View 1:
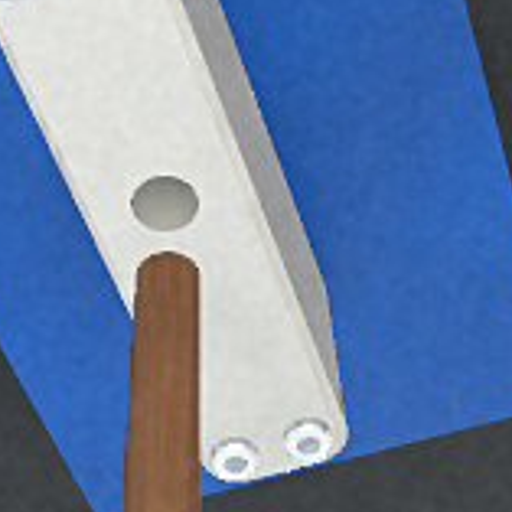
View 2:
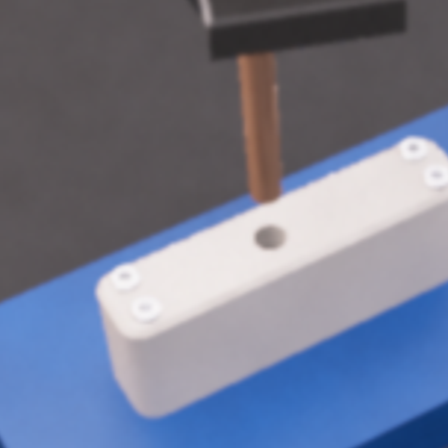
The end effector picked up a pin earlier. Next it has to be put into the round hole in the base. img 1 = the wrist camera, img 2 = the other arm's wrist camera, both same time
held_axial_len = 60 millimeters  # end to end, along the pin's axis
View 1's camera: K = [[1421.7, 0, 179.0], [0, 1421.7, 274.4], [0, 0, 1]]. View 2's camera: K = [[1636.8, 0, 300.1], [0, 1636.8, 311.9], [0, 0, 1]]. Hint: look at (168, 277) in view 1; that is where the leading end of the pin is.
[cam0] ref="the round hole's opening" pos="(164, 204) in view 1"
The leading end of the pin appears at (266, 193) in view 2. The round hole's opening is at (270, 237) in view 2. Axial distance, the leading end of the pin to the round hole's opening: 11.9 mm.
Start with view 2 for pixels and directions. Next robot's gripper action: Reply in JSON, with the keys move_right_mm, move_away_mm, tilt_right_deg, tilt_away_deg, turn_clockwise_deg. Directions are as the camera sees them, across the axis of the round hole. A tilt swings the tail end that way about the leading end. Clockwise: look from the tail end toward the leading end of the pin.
{"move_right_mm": 0.1, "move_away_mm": -0.3, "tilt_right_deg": 0, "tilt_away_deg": 1, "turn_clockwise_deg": 0}
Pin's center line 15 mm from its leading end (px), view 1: (164, 388)
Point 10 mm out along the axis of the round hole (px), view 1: (165, 265)
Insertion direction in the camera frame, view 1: [-0.01, -0.60, 0.80]
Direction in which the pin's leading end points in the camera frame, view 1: [0.01, -0.60, 0.80]
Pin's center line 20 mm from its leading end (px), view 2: (260, 115)
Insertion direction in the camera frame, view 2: [0.04, 0.62, 0.78]
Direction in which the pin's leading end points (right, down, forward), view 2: [0.03, 0.61, 0.79]
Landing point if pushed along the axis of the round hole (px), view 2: (269, 236)
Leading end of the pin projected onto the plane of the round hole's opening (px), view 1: (167, 203)

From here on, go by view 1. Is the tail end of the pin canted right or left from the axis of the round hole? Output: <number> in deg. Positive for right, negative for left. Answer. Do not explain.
-1.2
